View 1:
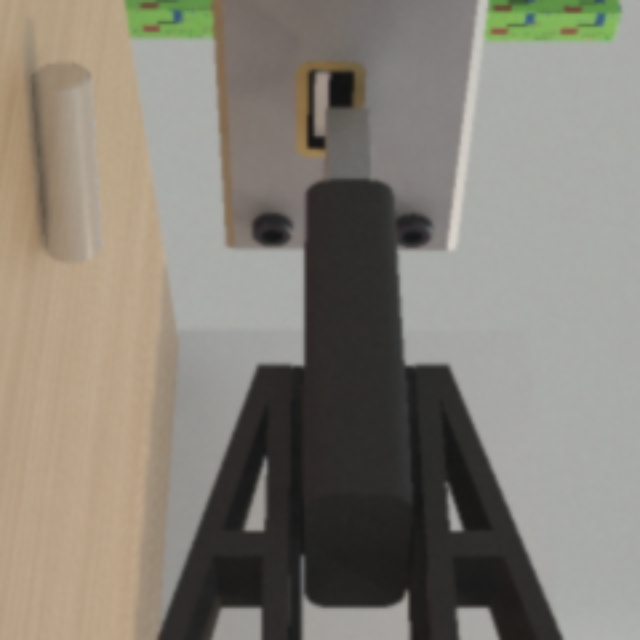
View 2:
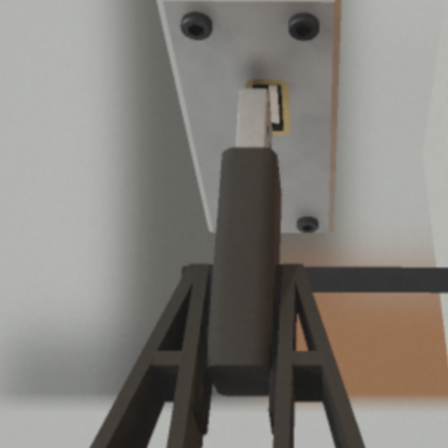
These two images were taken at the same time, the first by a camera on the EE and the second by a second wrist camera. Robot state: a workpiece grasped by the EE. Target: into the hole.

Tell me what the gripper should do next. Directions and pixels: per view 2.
Swing the workpiece's rear end 5 deg closer to the camera, pivoting on its tip. Move the workpiece 2.0 mm right and 2.7 mm farther from the camera. Then slide it straight in.
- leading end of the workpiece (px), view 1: x=346, y=149
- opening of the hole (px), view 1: x=330, y=110
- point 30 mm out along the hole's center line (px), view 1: x=332, y=366
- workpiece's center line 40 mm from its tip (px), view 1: x=355, y=500
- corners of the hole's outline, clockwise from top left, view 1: x=307, y=69, x=354, y=69, x=351, y=149, x=307, y=149
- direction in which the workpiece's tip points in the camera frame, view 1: [0.00, -0.61, 0.80]
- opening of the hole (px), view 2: x=268, y=108
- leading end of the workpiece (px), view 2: x=256, y=109
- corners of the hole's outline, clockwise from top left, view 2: x=252, y=83, x=281, y=84, x=283, y=131, x=256, y=131
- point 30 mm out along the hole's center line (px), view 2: x=260, y=265
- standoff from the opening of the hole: 2.7 mm
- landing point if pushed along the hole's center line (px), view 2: x=257, y=97
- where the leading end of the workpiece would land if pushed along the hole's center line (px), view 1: x=346, y=129

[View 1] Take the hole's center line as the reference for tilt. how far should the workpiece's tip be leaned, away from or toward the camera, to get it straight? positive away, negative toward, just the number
-5°

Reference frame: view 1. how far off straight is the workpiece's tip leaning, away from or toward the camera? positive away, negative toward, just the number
+5°
